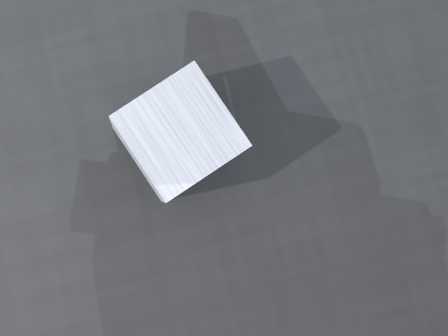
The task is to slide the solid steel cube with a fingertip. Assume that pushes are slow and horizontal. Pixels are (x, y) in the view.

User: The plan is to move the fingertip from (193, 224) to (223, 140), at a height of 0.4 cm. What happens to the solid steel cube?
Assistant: It slides, and turns counterclockwise by about 20° (seen from above).
